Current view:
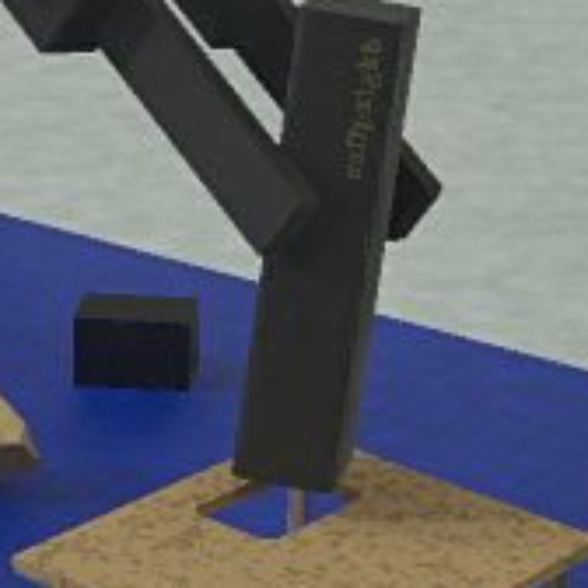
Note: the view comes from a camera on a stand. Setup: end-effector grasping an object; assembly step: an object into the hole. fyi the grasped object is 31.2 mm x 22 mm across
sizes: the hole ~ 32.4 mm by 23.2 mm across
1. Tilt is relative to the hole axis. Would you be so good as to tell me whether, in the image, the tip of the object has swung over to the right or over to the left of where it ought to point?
It has swung 7° over to the left.

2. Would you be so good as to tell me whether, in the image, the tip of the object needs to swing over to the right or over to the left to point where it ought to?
It needs to swing 7° over to the right.

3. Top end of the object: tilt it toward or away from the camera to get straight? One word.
toward

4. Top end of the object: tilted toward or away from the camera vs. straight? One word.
away

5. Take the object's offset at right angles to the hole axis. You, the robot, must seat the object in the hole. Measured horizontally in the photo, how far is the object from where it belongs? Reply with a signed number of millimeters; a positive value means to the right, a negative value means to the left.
+2.6 mm

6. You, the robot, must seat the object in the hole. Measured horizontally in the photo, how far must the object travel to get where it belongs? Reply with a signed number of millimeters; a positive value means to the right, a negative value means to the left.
-2.6 mm

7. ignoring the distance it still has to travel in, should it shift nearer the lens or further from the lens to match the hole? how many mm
nearer the lens, 7.4 mm

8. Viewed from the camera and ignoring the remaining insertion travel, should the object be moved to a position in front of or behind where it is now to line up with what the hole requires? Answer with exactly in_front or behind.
in_front
